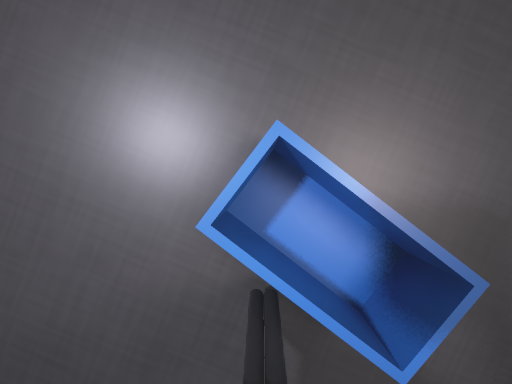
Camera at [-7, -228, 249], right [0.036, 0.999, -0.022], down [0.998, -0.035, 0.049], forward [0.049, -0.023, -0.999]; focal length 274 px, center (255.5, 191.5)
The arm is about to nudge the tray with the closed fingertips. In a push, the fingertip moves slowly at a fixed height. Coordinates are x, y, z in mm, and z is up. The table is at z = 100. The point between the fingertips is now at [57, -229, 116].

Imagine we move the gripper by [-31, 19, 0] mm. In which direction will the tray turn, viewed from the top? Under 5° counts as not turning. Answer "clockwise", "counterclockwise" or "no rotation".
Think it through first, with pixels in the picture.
The push goes from [263, 306] to [300, 242].
In the picture, it goes mostly up.
The center of mass is at [323, 238].
The push's line passes left of the center of mass.
Pushing up, left of the center of mass, turns it clockwise.
Answer: clockwise
